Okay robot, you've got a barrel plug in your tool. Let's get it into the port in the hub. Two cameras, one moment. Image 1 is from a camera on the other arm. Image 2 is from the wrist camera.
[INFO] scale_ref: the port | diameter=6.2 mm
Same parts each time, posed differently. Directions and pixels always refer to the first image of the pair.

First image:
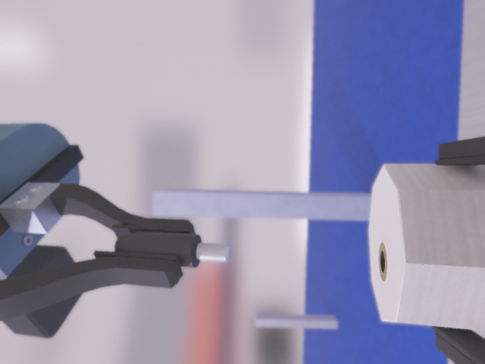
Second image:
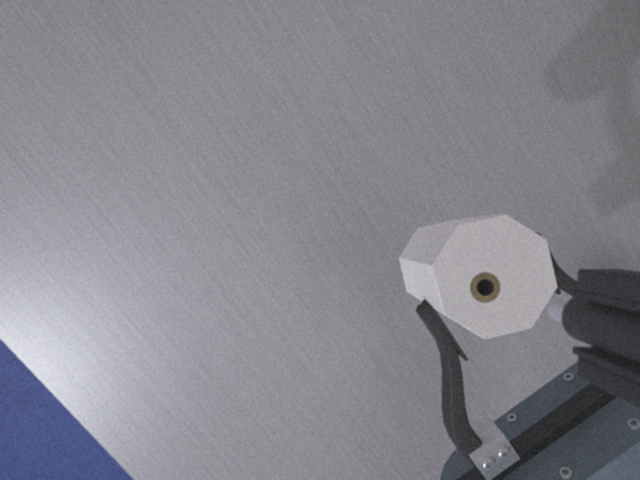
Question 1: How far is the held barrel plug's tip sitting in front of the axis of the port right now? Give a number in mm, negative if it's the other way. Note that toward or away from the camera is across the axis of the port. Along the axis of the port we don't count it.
-0.2
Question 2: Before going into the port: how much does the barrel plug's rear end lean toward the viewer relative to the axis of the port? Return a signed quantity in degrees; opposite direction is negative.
0
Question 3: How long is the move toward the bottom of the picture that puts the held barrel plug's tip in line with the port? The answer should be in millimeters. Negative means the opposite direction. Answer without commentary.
-0.2
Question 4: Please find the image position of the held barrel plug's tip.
(229,253)
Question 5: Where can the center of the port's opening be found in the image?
(382,261)
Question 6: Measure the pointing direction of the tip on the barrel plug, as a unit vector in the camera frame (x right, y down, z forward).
[0.98, 0.02, -0.21]

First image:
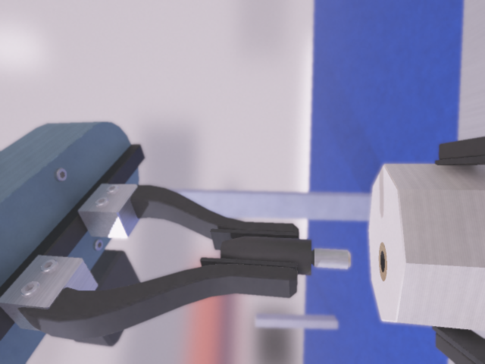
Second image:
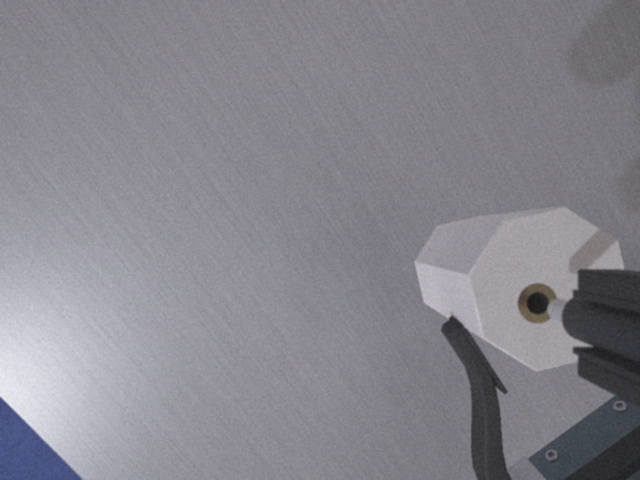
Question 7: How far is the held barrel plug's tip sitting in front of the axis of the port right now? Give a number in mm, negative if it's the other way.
0.0
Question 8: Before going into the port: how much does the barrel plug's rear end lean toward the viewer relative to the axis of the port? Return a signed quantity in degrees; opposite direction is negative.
0
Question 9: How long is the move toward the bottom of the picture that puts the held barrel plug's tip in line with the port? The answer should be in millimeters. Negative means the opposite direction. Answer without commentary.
0.0
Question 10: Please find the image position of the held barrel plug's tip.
(350,259)
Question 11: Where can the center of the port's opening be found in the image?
(382,261)
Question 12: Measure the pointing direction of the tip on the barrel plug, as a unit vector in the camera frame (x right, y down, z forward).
[0.98, 0.01, -0.21]
